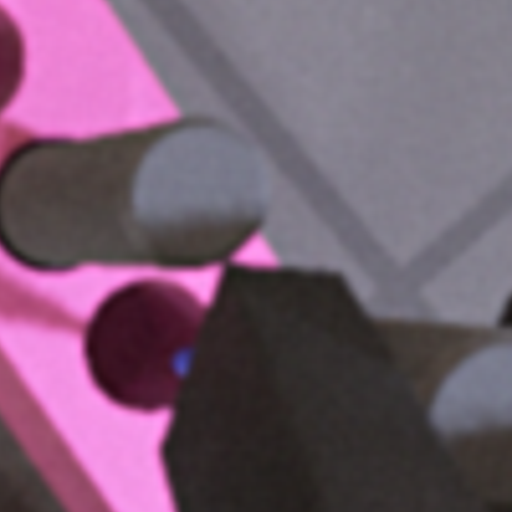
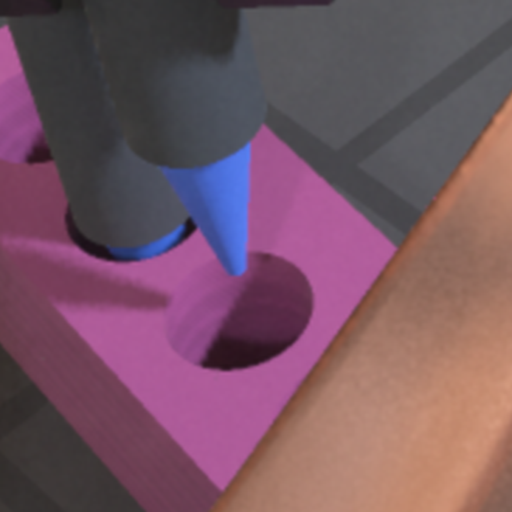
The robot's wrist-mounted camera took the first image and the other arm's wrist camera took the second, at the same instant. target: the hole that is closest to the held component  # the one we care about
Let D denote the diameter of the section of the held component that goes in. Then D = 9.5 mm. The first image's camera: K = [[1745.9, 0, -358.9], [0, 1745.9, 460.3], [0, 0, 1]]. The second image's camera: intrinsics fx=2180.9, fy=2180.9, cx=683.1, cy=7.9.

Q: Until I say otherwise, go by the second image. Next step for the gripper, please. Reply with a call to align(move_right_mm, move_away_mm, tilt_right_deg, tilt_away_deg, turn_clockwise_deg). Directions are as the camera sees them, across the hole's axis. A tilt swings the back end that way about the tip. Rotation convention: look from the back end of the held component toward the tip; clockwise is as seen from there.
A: align(-0.7, 1.3, 0, 0, 0)
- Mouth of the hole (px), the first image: [150, 345]
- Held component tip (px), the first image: [183, 361]
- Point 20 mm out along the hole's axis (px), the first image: [219, 358]
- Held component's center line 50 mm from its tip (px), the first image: [421, 406]
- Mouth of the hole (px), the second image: [238, 309]
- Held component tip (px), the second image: [235, 268]
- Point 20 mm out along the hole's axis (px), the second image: [200, 171]
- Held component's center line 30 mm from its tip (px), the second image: [174, 41]
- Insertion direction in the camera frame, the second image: [0.03, 0.72, 0.69]
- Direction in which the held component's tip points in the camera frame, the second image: [0.03, 0.72, 0.69]
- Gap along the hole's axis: 7.5 mm
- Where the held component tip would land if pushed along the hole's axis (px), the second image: [249, 317]
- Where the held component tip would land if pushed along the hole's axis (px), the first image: [159, 356]
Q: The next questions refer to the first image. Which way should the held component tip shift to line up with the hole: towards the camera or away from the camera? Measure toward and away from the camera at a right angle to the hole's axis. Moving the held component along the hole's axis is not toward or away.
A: Towards
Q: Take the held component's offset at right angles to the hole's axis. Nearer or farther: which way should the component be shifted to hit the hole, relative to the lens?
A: Nearer
